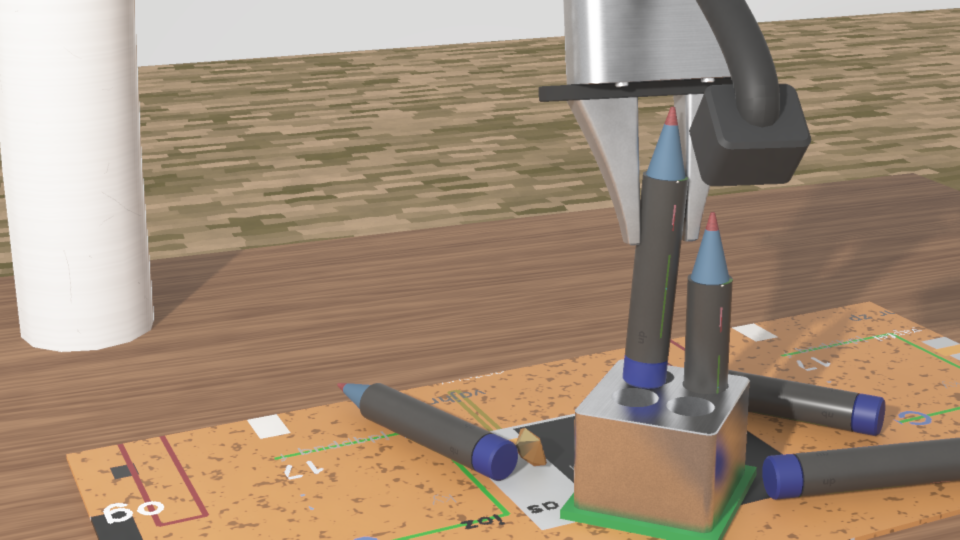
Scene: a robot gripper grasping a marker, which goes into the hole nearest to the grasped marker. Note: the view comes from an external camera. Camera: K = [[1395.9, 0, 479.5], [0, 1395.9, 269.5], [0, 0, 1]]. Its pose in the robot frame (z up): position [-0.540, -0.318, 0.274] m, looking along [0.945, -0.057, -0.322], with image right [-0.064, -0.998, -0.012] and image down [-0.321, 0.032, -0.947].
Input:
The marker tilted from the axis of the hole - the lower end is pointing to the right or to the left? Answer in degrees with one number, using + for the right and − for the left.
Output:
-4

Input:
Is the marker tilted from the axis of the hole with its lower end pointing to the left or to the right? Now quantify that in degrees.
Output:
Left, 4°

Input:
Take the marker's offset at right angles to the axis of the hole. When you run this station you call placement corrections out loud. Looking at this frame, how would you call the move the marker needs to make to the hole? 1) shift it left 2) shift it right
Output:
2

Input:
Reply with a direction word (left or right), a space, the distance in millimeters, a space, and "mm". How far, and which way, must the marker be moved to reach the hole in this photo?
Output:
right 3.1 mm

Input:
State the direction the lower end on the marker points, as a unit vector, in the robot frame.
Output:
[-0.01, 0.08, -1.00]

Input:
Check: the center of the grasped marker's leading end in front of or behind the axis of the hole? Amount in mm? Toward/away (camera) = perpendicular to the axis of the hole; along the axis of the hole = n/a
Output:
In front, 6.9 mm

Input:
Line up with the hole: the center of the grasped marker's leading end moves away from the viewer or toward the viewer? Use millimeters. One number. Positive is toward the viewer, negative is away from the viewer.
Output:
-6.9

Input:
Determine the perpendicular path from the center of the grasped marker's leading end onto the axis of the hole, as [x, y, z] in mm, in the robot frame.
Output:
[6.2, -4.3, 0.0]

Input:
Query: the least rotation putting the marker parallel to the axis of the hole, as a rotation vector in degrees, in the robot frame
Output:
[-4, -1, 0]

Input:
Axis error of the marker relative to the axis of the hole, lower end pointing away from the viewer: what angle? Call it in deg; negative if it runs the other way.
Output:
-1

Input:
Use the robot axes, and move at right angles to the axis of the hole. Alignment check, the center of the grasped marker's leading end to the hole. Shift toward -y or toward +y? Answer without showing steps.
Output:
-y
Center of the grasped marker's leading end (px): [643, 381]
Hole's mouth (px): [651, 376]
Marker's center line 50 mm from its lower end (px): [656, 264]
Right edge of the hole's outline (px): [674, 377]
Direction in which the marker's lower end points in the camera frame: [-0.06, 0.95, 0.31]
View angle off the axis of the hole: 67°

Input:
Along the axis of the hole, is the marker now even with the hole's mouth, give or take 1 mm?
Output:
Yes
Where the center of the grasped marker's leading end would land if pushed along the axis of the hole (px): [643, 382]
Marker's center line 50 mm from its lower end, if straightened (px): [647, 265]
